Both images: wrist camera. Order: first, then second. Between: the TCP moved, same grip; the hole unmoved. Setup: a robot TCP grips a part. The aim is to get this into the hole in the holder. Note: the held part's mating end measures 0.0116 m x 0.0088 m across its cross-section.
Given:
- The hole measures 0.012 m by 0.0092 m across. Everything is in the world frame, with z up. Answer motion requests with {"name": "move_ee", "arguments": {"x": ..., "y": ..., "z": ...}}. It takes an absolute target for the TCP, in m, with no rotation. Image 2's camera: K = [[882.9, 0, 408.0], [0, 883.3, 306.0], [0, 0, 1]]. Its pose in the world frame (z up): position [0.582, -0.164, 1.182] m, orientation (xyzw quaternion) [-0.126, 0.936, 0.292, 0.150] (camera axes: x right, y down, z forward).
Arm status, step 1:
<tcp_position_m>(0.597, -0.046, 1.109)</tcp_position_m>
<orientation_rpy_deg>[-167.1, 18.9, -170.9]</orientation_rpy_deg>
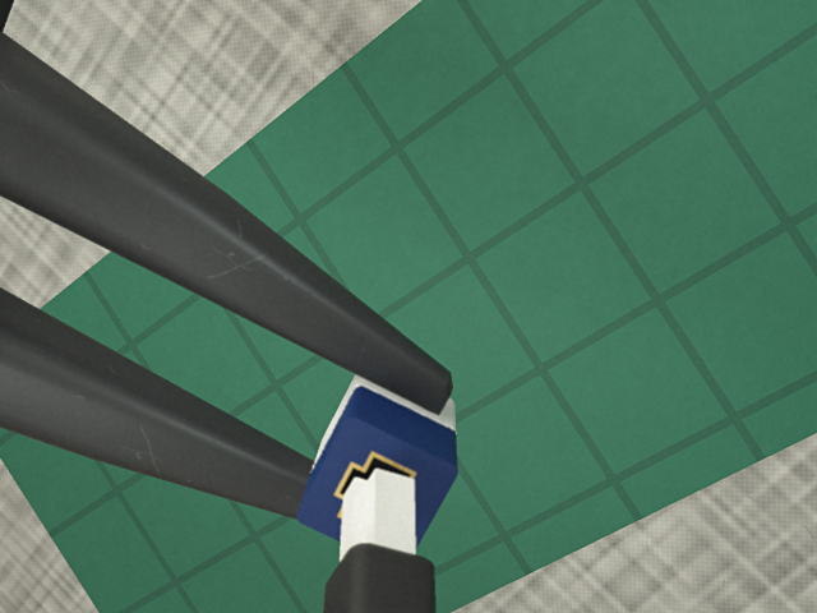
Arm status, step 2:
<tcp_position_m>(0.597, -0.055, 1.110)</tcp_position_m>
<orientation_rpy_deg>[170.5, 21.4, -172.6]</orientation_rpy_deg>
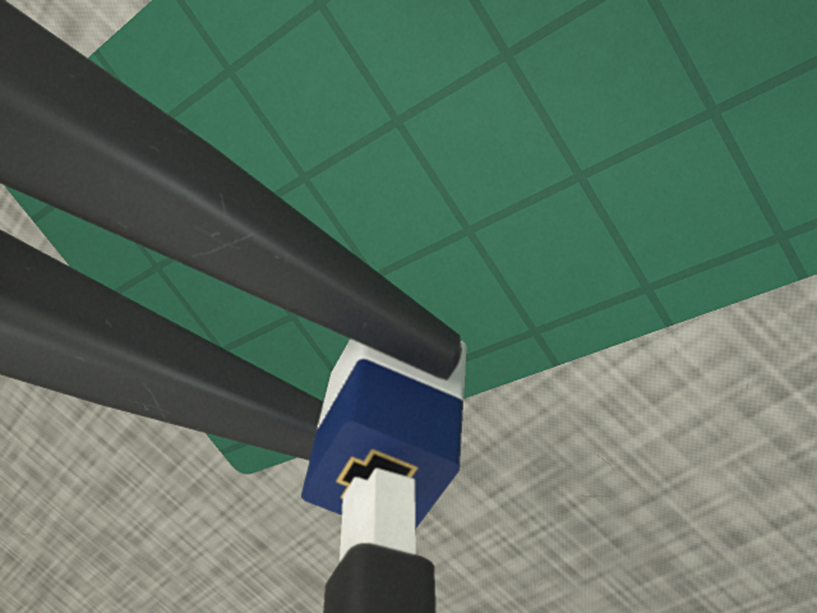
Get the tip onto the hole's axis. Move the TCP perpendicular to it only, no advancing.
{"name": "move_ee", "arguments": {"x": 0.598, "y": -0.053, "z": 1.110}}
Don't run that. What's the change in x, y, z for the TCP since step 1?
(0.000, -0.009, 0.001)
